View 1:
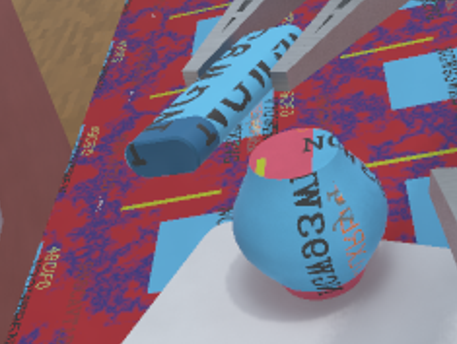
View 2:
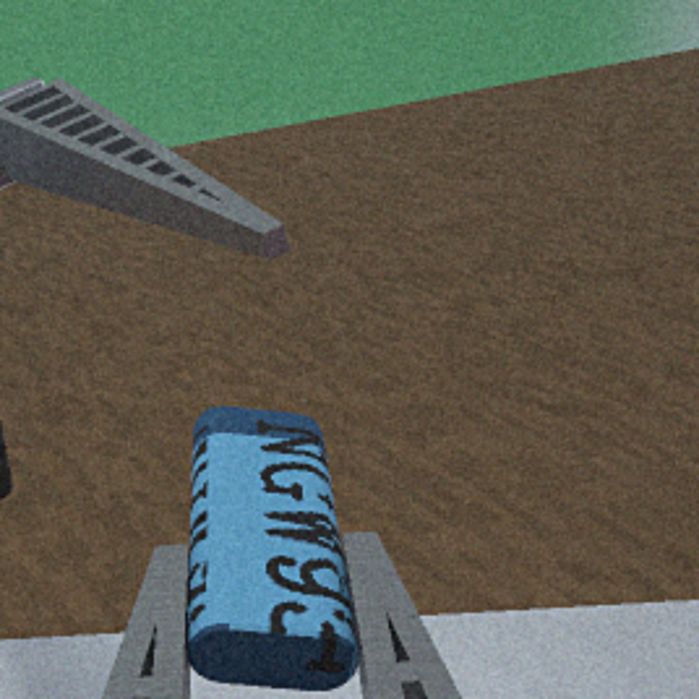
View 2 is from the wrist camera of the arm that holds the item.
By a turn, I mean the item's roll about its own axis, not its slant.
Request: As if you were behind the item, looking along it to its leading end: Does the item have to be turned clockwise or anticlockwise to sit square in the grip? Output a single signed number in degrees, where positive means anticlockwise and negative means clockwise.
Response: 11
